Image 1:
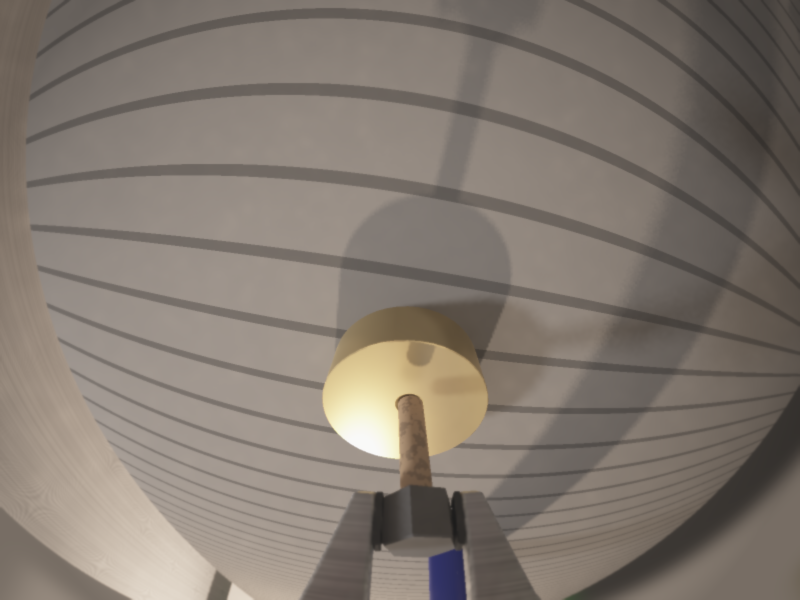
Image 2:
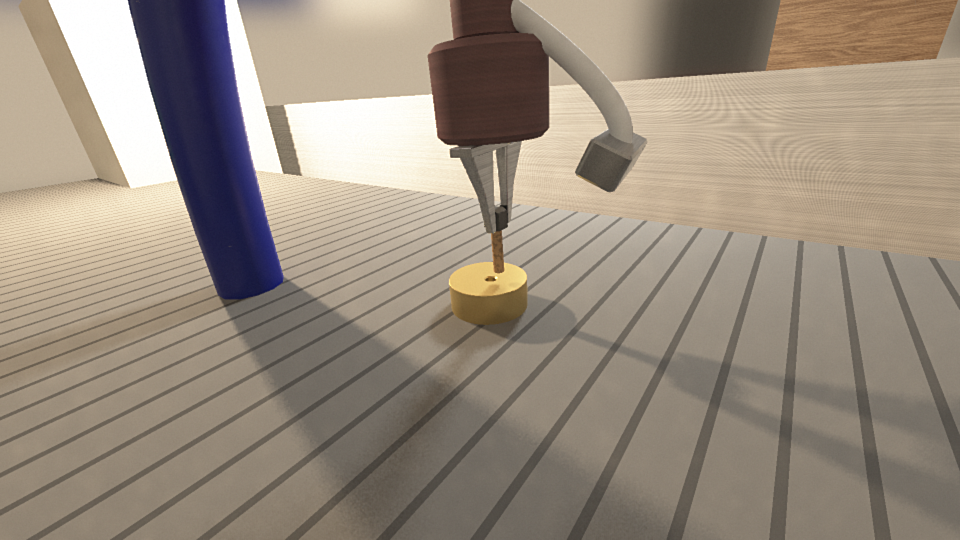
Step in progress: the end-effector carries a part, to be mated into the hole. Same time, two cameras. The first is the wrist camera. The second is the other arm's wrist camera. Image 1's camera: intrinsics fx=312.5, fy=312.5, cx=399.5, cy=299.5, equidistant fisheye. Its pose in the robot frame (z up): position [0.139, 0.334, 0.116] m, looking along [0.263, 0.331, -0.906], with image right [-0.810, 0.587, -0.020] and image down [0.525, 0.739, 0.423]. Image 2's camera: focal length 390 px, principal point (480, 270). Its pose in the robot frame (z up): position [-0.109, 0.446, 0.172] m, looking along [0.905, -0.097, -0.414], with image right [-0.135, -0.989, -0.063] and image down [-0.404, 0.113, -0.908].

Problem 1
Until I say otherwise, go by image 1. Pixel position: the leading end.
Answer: (410, 404)
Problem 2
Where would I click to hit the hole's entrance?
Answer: (409, 404)
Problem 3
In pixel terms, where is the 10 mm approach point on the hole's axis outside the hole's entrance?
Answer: (409, 422)
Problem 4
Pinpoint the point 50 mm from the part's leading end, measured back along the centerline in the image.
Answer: (420, 537)
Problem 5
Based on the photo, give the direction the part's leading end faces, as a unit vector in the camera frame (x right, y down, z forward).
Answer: [-0.02, -0.42, 0.91]
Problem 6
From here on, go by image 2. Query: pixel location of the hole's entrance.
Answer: (490, 278)
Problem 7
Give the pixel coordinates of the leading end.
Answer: (499, 270)
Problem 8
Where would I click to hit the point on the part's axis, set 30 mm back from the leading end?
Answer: (496, 237)
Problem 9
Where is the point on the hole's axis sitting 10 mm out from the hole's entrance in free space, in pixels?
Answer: (490, 268)
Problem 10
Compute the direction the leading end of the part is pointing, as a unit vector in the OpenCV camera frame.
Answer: [0.08, 0.89, 0.45]
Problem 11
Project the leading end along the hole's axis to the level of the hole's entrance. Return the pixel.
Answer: (499, 280)
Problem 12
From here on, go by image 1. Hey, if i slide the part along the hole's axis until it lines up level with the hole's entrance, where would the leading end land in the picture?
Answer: (410, 388)
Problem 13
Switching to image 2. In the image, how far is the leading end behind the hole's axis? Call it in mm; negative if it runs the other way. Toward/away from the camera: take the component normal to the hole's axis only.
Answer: -4.0
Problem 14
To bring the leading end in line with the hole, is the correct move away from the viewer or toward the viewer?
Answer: Away
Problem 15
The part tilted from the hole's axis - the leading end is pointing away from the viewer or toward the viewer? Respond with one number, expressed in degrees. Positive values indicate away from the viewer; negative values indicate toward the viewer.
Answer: +2
